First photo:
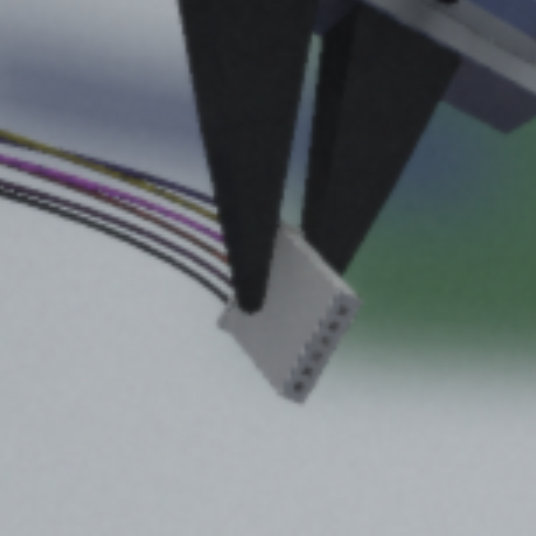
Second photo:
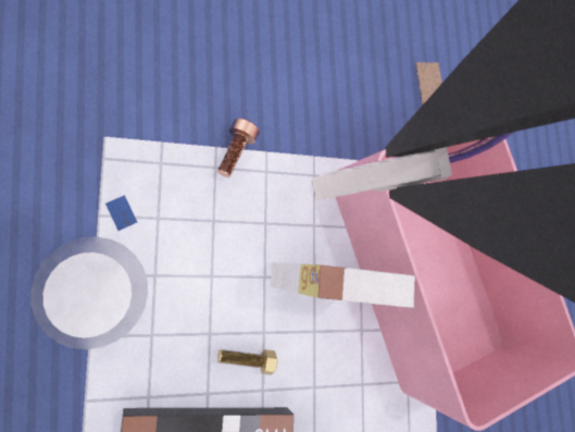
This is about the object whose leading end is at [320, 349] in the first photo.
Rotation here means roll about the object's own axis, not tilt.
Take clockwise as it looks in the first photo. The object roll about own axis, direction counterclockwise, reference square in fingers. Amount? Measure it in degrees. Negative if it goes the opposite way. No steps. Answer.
-7
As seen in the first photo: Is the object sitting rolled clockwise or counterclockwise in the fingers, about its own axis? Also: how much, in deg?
7 degrees clockwise
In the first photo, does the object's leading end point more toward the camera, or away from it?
Toward
